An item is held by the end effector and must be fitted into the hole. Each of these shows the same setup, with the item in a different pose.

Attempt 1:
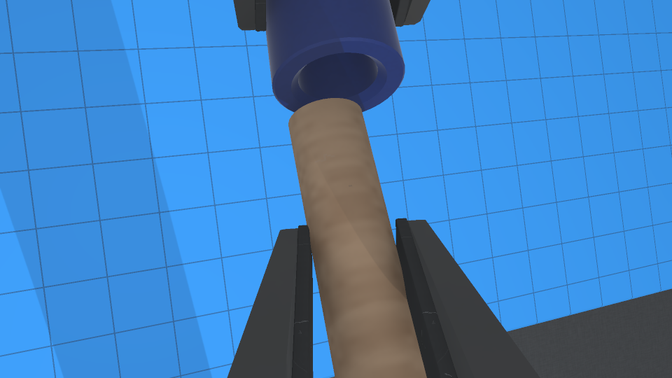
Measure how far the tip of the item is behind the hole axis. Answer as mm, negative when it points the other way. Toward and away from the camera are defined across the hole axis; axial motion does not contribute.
8
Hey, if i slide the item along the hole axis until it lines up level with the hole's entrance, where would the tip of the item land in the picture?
(323, 110)

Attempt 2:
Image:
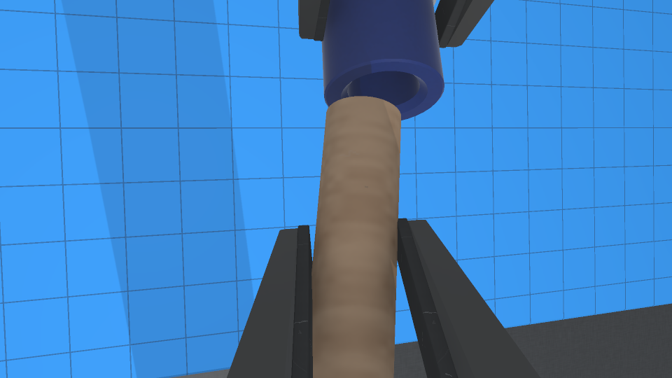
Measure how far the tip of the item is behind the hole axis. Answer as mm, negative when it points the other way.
-3
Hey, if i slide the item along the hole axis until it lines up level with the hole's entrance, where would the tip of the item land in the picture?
(361, 88)

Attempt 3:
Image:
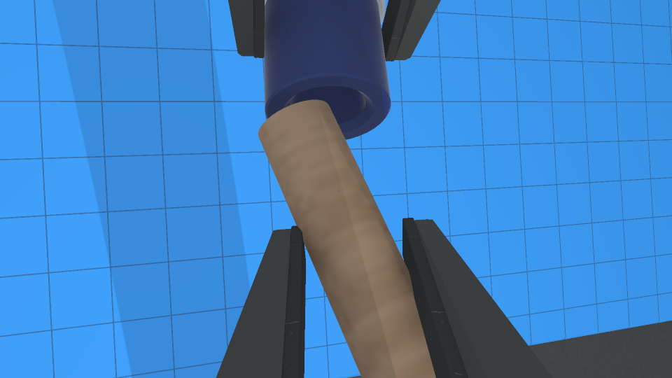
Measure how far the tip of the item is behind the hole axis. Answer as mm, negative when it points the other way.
-2
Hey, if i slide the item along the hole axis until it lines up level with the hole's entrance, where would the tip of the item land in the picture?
(293, 110)

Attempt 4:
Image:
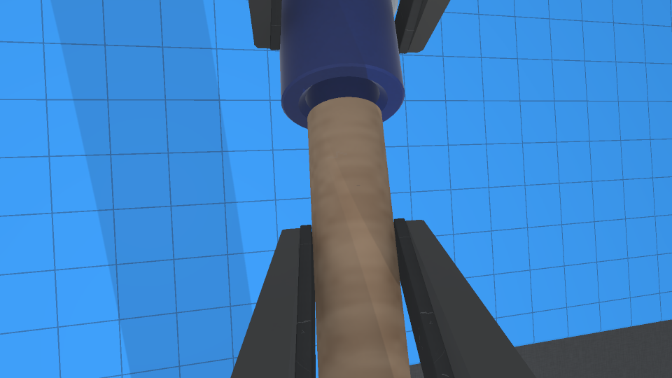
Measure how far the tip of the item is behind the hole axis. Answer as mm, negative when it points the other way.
0
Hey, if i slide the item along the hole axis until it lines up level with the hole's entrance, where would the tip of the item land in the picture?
(343, 103)

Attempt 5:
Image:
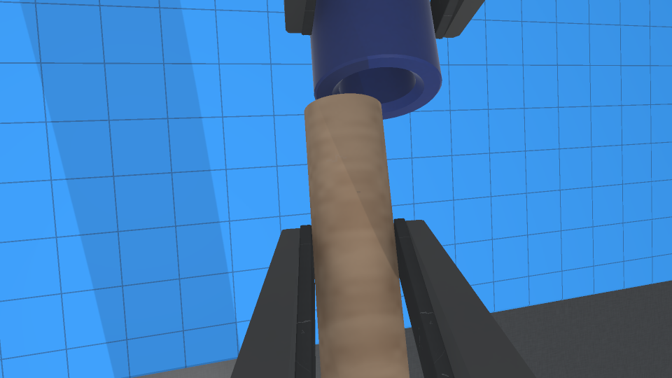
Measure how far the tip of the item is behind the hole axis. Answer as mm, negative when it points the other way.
-1
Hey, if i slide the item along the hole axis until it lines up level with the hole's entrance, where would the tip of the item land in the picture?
(341, 94)

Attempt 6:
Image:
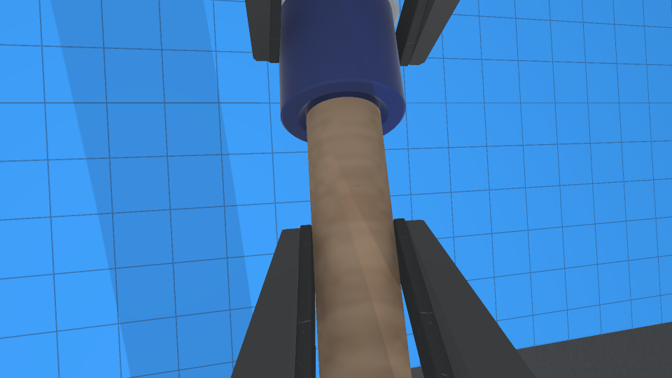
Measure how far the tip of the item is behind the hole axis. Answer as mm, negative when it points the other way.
0
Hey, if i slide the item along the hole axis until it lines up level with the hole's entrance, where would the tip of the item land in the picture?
(343, 117)

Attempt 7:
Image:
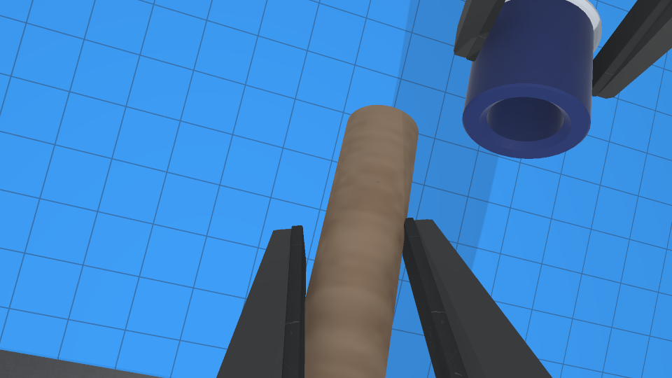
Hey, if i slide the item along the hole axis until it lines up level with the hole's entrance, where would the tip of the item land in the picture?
(389, 101)

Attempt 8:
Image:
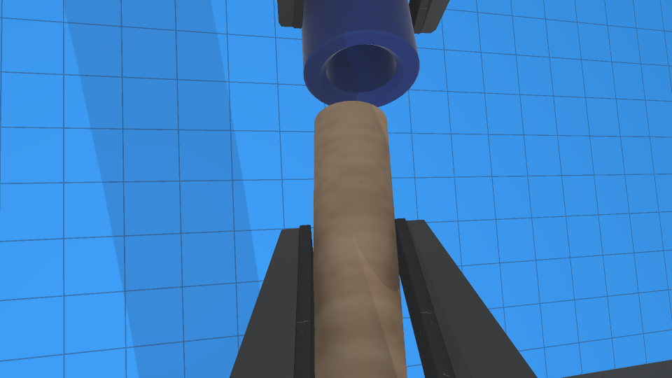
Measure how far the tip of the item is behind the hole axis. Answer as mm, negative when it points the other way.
0
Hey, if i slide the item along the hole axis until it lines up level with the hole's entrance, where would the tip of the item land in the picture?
(346, 78)
